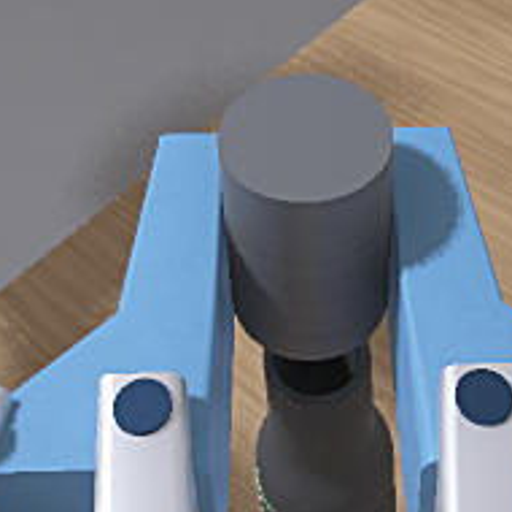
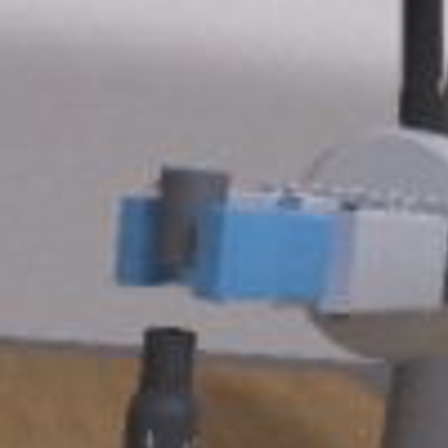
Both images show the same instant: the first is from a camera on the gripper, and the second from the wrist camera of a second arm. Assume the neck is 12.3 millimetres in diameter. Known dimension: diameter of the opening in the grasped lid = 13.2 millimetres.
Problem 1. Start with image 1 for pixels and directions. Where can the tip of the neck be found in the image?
(316, 354)
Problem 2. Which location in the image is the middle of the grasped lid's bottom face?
(310, 291)
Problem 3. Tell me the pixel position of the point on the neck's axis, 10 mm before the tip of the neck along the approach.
(312, 297)
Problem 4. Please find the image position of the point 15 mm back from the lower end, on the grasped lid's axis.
(306, 190)
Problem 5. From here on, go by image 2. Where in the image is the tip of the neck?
(171, 331)
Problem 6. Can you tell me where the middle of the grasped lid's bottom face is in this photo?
(186, 266)
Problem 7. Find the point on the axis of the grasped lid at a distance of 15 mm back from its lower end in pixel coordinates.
(192, 201)
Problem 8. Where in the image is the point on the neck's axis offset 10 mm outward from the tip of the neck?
(175, 288)
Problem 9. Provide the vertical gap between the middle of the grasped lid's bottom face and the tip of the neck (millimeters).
15.1
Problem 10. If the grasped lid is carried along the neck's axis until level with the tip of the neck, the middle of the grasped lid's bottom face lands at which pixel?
(179, 330)
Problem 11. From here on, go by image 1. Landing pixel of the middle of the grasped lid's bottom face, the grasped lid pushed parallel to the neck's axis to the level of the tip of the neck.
(317, 379)
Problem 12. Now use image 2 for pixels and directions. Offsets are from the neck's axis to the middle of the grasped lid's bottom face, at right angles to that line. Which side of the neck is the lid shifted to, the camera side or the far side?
The far side, 2.5 mm.
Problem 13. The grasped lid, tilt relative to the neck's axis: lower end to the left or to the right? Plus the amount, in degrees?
1 deg right
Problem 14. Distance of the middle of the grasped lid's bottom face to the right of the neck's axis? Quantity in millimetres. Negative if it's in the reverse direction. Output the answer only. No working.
1.9
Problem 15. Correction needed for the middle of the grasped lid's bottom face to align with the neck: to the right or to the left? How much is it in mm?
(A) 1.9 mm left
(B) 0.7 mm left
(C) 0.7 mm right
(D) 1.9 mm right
A
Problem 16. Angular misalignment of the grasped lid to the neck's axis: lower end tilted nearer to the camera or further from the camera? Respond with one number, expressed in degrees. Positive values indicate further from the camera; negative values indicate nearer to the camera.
-1
